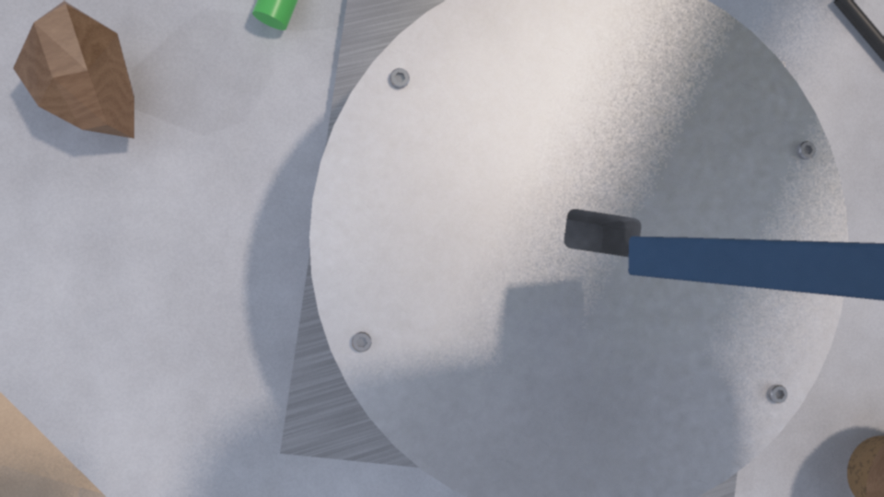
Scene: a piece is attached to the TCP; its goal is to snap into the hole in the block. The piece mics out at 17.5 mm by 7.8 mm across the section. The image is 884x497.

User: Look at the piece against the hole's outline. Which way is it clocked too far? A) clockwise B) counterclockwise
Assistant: B
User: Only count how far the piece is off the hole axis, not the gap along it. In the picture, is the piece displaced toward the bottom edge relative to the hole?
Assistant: Yes
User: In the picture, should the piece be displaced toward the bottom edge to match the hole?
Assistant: No
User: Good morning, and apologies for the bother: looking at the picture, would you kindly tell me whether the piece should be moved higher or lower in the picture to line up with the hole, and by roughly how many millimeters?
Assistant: Higher, by 6.1 mm
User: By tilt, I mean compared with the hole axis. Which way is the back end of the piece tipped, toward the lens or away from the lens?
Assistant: Away from the lens
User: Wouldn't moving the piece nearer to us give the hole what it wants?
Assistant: No
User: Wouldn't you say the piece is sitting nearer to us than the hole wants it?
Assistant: Yes
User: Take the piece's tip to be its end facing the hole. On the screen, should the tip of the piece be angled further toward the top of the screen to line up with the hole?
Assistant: No
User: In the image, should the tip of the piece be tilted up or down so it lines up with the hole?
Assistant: down
